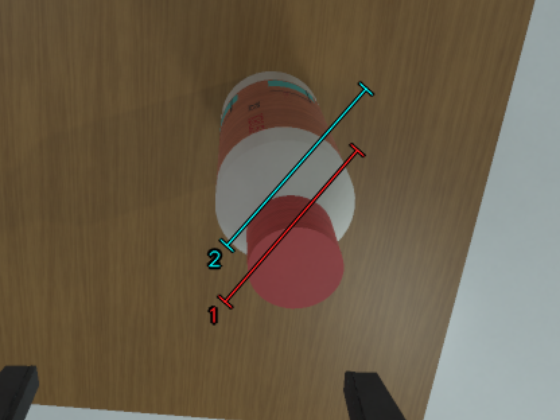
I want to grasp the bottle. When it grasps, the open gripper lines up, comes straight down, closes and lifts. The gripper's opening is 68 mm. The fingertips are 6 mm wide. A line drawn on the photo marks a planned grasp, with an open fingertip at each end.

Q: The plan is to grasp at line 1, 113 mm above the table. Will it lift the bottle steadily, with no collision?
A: Yes.
